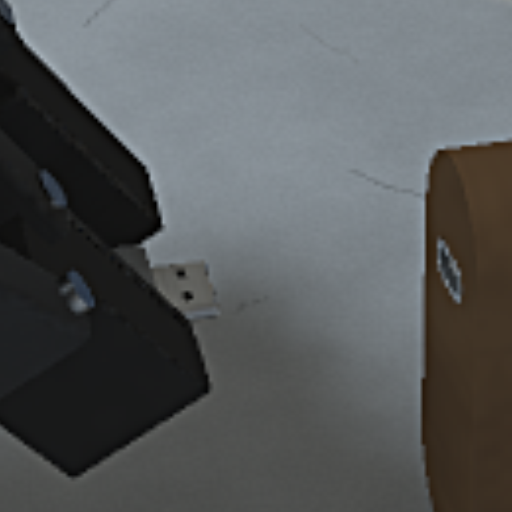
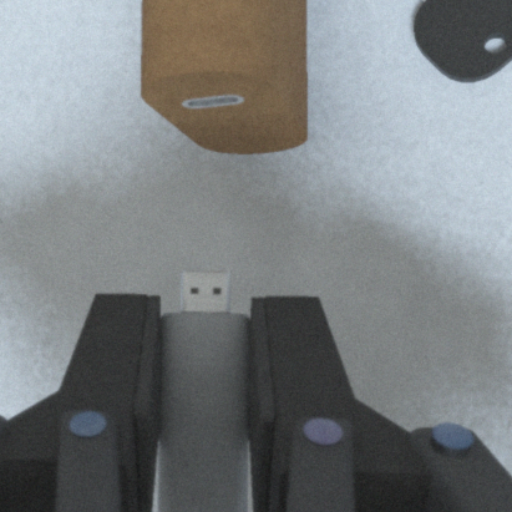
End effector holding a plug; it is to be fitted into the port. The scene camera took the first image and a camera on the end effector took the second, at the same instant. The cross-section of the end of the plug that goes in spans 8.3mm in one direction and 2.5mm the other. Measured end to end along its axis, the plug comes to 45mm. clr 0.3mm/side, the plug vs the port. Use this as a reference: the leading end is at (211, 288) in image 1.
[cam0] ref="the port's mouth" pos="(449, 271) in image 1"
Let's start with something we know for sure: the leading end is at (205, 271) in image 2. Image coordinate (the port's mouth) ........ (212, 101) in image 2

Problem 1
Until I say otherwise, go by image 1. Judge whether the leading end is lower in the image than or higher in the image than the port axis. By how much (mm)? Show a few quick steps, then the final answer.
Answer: Leading end at (211, 288), port at (449, 271)
Gap along the axis ≈ 29.3 mm
Pushed straight in, it lands at (448, 256)
Its miss has a component of 14.4 px up in the image
Scale that way ≈ 8.6 px/mm
Offset = 14.4 / 8.6 = 1.7 mm
Final answer: Higher, 1.7 mm
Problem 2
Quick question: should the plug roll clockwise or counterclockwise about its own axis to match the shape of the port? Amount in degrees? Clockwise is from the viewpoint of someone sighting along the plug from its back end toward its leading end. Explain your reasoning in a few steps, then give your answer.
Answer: Across its leading end, its midline runs from (203, 263) to (218, 314)
Matched to the port, that would run from (203, 272) to (218, 305)
So it's rolled about 17° clockwise
Final answer: Counterclockwise, 17°
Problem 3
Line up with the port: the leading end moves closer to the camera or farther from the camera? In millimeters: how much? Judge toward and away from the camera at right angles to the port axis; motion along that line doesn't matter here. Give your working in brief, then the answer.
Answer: Image 1: leading end at (211, 288), port at (449, 271)
Image 2: leading end at (205, 271), port at (212, 101)
Let g be the gap along the axis, d the offset away from image 1's camera, and s the offset downward in image 1
s ≈ -1.7 mm
In image 1 it looks 28.3 mm out along the axis: 0.97 g + 0.25 d = 28.3
In image 2 it looks -1.0 mm across the axis (right is positive): -0.69 d + 0.73 s = -1.0
Solving: g = 29.3 mm, d = -0.3 mm
Final answer: Farther, 0.3 mm
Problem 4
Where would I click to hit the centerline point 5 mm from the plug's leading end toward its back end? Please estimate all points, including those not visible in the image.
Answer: (169, 294)
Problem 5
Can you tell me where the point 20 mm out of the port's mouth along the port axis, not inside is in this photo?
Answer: (288, 293)
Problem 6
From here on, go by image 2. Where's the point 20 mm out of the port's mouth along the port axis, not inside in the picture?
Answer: (212, 217)
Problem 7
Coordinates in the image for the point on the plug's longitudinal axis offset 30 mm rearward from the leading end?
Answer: (203, 454)
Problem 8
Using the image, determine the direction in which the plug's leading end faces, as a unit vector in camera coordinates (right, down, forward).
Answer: [0.02, -1.00, 0.07]
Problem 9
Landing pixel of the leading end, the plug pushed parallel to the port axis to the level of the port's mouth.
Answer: (206, 99)
